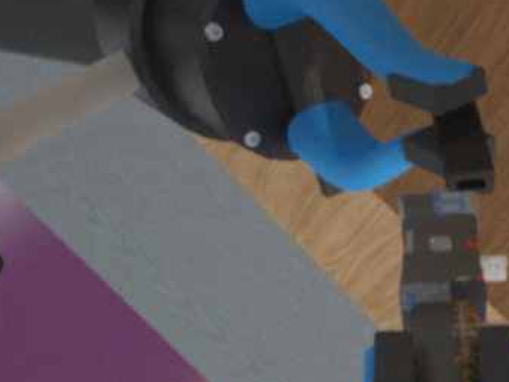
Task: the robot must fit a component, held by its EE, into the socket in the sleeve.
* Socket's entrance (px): [471, 184]
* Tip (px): [437, 190]
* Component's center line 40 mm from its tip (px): [444, 333]
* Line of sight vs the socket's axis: 38.0°
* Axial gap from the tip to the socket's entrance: 4 mm
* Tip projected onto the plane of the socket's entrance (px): [435, 178]
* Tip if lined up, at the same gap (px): [474, 196]
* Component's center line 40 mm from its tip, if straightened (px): [462, 323]

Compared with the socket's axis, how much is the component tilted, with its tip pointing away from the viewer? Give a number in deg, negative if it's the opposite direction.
-2.6

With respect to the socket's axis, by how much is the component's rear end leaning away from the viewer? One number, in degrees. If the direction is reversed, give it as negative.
+2.6

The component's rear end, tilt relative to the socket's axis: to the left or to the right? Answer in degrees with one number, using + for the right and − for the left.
-5.4

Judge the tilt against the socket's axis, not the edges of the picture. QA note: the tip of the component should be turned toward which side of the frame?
Left

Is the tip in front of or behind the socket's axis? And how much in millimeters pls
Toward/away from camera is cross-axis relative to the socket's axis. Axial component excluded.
In front, 4 mm

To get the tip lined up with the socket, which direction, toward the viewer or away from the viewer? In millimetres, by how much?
Away, 4 mm
